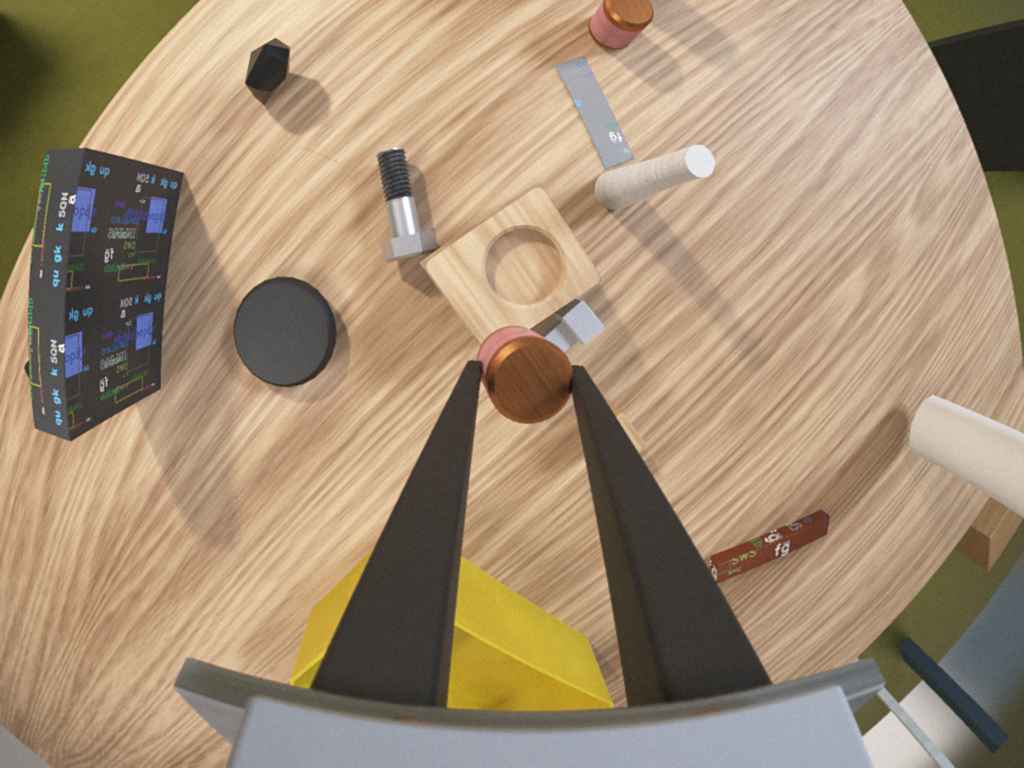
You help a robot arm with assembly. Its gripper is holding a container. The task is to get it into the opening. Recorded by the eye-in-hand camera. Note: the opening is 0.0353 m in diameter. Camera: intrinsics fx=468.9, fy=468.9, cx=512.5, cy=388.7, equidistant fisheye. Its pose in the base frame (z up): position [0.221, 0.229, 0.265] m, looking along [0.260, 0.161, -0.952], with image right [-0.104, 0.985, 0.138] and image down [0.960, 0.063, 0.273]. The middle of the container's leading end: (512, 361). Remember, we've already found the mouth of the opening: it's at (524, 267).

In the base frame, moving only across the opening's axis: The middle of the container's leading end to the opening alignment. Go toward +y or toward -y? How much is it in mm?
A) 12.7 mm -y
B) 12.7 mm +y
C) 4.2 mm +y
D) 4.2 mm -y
C

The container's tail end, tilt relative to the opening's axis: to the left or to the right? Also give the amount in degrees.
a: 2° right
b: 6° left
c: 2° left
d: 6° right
d

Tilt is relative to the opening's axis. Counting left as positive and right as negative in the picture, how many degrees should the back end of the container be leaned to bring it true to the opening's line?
6°

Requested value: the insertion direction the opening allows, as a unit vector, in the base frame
[-0.05, 0.06, -1.00]

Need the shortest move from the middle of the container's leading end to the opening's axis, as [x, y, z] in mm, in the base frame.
[-35.2, 4.2, 2.0]

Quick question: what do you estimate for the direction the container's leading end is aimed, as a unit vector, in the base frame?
[0.03, -0.03, -1.00]

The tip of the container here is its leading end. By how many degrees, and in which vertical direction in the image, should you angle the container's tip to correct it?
4° up

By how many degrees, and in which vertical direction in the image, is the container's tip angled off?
4° down

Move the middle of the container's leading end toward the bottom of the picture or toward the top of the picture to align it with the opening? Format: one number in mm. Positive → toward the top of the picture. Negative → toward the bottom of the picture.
34.6

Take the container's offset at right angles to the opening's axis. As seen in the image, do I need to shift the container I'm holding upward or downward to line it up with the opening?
upward

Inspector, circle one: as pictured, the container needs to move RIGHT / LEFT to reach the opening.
Right
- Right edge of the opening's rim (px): (563, 267)
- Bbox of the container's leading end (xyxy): [481, 330, 542, 391]
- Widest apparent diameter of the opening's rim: 78 px
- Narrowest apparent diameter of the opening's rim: 77 px
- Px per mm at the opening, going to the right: 2.2
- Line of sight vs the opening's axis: 7°
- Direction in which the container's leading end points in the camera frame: [-0.17, -0.25, 0.95]
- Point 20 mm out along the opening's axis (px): (529, 270)
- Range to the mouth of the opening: 21.3 cm
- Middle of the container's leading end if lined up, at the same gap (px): (533, 272)
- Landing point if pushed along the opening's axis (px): (506, 342)
